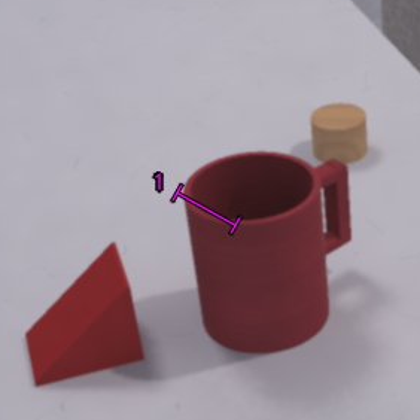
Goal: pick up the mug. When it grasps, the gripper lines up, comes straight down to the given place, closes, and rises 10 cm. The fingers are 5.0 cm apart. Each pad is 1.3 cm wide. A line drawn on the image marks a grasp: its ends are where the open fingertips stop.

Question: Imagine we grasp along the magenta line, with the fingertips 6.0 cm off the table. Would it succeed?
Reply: Yes.
